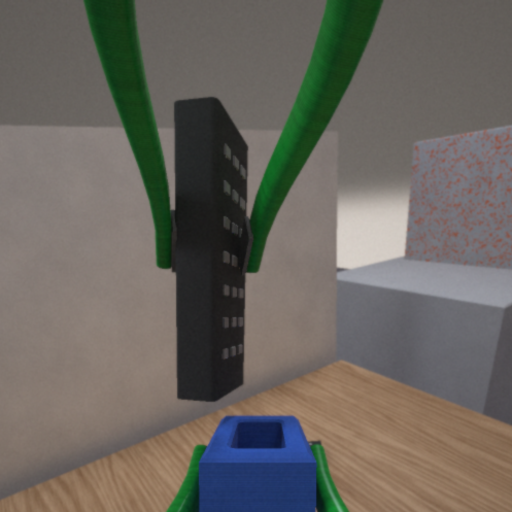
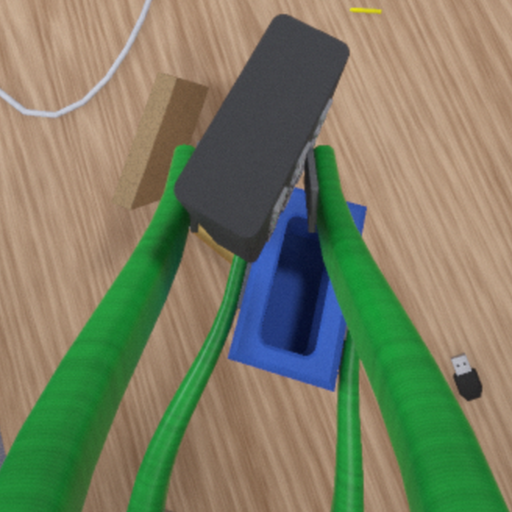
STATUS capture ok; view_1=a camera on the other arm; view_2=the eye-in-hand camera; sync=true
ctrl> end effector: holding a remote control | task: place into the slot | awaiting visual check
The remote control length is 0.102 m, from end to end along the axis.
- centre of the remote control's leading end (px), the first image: (213, 390)
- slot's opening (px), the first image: (259, 431)
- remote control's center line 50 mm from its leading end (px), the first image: (214, 268)
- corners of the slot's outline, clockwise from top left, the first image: (238, 419), (281, 419), (287, 447), (229, 447)
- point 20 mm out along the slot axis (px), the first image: (258, 378)
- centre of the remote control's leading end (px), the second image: (261, 198)
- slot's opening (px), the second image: (301, 281)
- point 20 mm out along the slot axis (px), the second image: (305, 276)
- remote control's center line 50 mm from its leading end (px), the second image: (263, 171)
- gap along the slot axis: 13 mm
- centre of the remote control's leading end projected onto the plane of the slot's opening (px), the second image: (261, 206)
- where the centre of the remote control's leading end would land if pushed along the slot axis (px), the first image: (213, 419)

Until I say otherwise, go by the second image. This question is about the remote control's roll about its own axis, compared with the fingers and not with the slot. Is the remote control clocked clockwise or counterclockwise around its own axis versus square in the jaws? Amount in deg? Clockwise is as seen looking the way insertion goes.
clockwise, 28°

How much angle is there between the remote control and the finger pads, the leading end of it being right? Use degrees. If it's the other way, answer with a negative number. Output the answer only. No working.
-1

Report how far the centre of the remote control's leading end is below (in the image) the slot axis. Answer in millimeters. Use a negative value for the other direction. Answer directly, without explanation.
-25

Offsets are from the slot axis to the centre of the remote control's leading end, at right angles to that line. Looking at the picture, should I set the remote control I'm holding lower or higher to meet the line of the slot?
lower

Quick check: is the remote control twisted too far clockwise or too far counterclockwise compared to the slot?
clockwise

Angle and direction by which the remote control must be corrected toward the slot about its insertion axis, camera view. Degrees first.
13° counterclockwise

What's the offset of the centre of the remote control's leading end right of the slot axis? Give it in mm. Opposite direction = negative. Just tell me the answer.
-14

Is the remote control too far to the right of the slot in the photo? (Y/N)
N

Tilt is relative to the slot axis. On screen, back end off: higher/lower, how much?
Lower, 4°

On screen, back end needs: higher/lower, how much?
Higher, 4°

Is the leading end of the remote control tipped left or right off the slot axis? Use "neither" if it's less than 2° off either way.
neither

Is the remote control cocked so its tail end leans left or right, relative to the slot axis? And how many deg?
right, 1°
